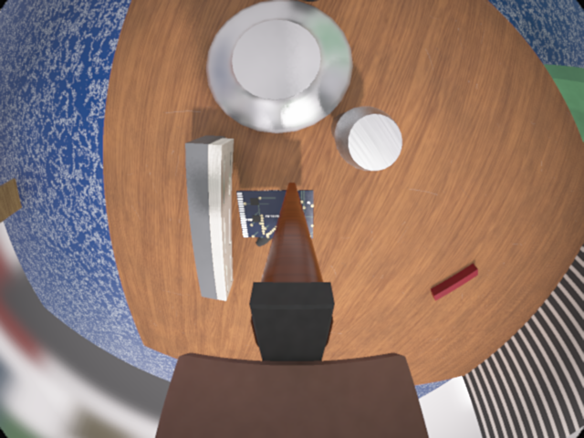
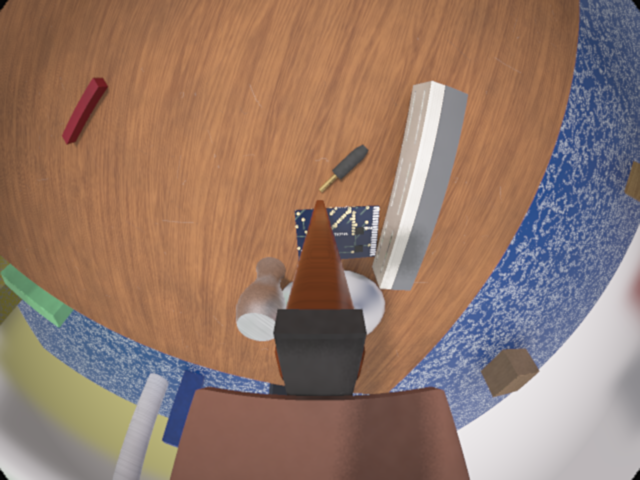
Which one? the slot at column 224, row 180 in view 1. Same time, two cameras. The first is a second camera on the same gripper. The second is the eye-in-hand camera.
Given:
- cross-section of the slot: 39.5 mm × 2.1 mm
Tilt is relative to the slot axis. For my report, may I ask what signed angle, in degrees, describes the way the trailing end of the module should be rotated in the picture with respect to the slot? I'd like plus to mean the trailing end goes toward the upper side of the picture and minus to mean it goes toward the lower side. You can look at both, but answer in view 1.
-7°

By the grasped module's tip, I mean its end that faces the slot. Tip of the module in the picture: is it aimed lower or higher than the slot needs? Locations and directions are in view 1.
lower

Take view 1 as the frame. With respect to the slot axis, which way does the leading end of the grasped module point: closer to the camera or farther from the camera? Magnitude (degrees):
7° farther

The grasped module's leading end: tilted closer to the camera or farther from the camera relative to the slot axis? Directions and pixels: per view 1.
Farther

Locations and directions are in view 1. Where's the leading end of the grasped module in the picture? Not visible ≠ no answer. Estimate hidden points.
(240, 214)

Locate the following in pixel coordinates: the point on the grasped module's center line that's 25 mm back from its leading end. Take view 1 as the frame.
(272, 215)

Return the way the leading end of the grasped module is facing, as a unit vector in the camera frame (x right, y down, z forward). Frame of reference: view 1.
[-1.00, -0.01, 0.09]

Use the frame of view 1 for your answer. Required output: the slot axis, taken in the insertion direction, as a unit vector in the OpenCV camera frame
[-0.99, -0.13, -0.04]

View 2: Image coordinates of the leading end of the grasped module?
(377, 232)

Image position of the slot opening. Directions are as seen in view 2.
(386, 252)

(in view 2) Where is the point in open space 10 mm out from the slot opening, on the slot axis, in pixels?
(374, 251)

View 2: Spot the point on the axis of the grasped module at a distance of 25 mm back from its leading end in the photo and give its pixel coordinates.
(341, 234)

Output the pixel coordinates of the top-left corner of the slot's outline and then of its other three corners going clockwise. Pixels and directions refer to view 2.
(393, 229), (393, 230), (380, 273), (380, 272)

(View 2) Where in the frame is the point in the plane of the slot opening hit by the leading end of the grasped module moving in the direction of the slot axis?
(398, 234)

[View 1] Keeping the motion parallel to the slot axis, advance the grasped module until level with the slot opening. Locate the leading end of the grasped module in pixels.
(219, 212)

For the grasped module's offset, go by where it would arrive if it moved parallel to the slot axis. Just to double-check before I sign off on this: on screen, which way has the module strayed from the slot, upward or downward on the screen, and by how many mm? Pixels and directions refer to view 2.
Upward, 14.2 mm

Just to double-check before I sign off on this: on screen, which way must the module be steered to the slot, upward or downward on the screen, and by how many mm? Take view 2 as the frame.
Downward, 14.2 mm
